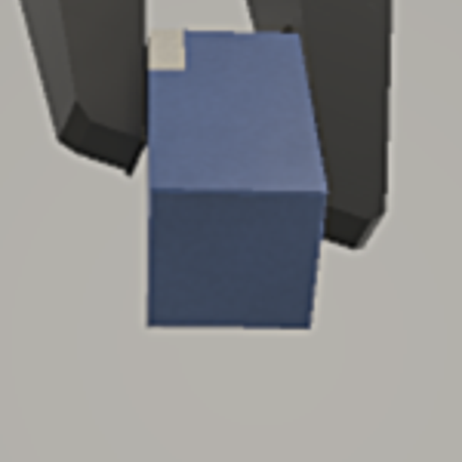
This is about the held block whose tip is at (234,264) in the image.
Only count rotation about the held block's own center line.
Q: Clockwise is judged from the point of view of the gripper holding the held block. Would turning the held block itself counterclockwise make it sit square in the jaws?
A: Yes

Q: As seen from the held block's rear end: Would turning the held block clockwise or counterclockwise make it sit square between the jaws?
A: Counterclockwise

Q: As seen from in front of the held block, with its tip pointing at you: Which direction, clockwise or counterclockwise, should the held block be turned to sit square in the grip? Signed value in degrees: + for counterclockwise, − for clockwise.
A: -22

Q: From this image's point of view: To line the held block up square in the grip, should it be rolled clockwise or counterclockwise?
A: Clockwise
